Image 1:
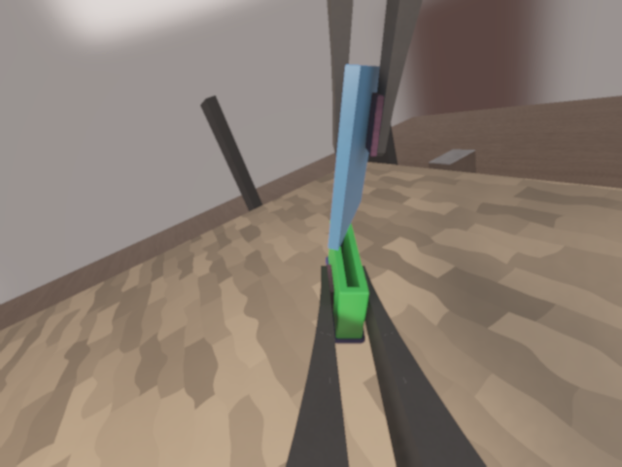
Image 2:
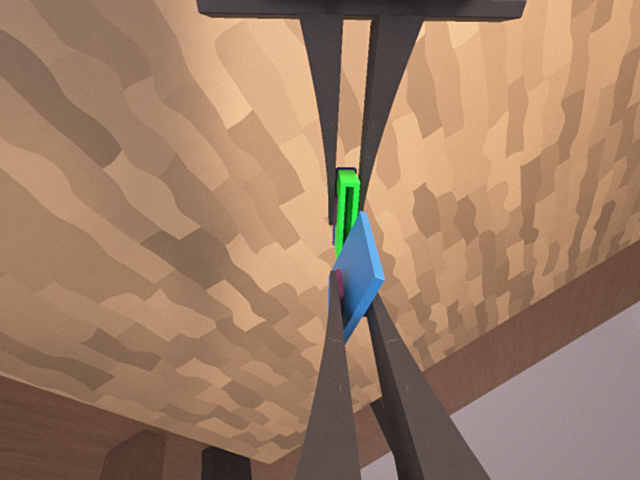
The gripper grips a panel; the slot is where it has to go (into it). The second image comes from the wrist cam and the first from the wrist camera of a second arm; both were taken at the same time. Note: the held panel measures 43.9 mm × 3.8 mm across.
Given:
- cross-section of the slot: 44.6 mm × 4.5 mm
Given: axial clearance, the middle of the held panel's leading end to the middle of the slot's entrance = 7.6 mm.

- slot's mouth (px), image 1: [346, 248]
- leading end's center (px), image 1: [346, 221]
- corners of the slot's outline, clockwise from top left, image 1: [336, 221], [345, 221], [360, 287], [346, 287]
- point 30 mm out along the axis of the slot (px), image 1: [352, 179]
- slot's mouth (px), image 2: [347, 225]
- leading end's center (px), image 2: [346, 246]
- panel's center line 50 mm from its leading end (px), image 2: [352, 311]
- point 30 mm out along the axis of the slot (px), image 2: [353, 253]
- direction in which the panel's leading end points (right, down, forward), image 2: [0.04, -0.48, 0.88]
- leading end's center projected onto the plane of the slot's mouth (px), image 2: [345, 240]
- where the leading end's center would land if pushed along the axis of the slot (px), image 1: [345, 236]
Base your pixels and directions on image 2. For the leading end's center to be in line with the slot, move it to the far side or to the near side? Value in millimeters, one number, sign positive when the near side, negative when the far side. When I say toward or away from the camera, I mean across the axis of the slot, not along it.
8.5
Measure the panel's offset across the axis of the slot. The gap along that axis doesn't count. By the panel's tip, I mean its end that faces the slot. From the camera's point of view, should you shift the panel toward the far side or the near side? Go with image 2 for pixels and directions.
The near side
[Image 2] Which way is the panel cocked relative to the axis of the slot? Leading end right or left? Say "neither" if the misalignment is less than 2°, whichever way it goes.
right
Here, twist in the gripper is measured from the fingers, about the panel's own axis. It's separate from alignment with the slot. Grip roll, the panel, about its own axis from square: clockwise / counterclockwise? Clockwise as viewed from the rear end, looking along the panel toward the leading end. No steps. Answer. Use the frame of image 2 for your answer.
clockwise
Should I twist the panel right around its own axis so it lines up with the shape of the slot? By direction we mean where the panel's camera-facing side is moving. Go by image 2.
no
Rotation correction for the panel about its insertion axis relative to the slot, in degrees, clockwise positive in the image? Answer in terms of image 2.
-20
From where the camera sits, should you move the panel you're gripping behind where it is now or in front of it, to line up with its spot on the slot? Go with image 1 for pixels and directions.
In front
